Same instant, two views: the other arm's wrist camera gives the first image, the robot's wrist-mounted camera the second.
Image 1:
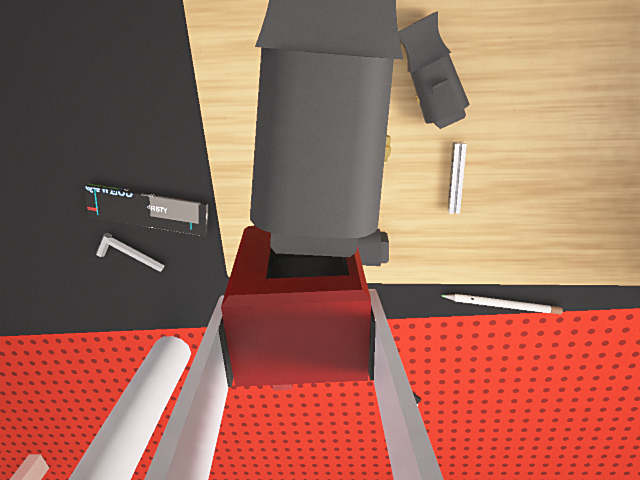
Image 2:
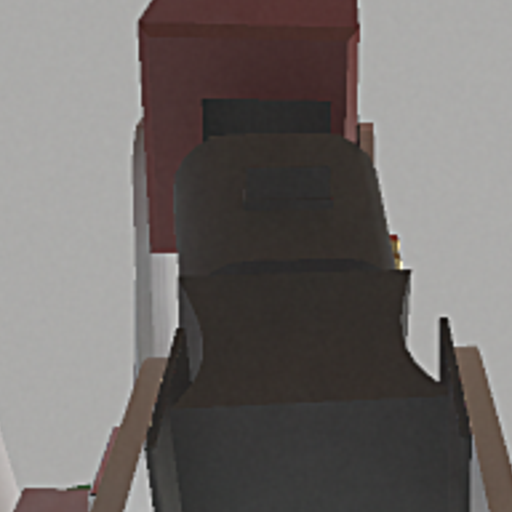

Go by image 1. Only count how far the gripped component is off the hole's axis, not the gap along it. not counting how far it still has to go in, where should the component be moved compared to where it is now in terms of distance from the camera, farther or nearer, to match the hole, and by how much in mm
farther, 3 mm
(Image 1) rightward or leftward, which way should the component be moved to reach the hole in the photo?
leftward
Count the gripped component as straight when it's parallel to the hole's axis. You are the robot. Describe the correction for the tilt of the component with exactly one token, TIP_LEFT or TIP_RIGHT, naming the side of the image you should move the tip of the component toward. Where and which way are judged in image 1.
TIP_RIGHT
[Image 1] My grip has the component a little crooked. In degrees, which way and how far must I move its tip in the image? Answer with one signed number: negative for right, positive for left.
-6°
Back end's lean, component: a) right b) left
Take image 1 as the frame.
a
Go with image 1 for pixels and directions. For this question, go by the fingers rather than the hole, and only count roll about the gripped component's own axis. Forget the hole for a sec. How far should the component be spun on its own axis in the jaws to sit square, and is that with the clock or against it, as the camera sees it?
4 degrees against the clock
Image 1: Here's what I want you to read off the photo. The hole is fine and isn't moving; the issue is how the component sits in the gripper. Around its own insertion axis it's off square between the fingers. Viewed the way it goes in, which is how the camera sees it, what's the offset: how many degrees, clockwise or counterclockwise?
4 degrees clockwise
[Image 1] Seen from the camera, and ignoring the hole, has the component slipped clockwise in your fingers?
Yes
